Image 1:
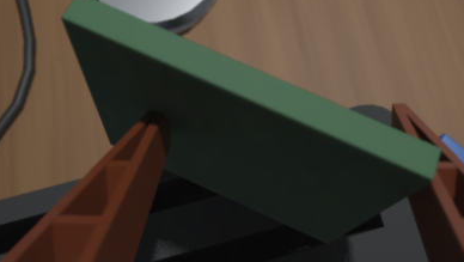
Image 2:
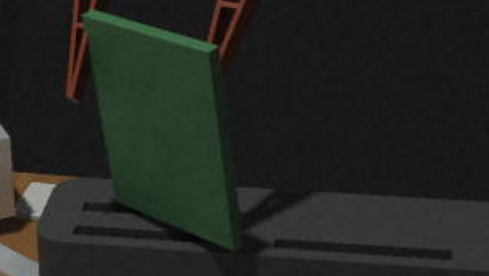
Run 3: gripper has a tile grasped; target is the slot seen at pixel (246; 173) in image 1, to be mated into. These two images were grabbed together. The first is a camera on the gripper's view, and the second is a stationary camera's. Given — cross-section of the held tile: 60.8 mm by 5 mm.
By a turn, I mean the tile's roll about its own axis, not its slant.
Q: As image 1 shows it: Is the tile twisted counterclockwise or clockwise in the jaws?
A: Clockwise
